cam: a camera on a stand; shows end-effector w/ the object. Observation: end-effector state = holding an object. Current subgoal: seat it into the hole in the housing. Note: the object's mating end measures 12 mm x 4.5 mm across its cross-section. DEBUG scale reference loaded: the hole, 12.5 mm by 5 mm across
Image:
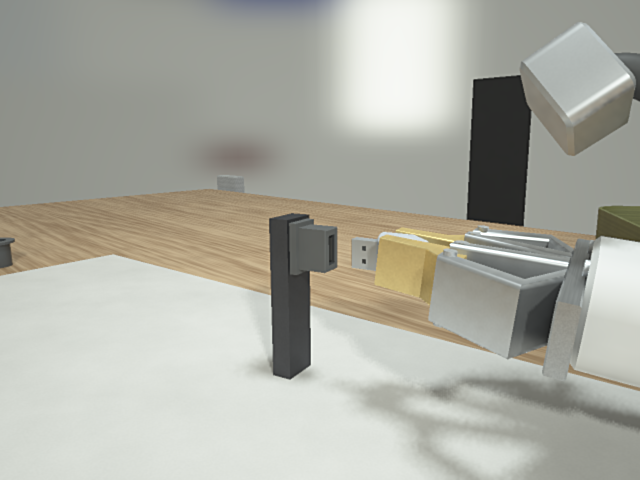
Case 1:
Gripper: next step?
It's lined up and straight, so push it straight in.
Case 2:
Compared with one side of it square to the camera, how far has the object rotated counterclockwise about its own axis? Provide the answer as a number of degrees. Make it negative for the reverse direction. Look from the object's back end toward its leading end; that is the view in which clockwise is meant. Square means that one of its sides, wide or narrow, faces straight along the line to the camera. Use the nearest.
14.2
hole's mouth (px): [331, 249]
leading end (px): [353, 252]
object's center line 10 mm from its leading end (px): [376, 254]
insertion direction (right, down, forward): [-0.86, -0.09, 0.50]
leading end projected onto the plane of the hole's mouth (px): [331, 249]
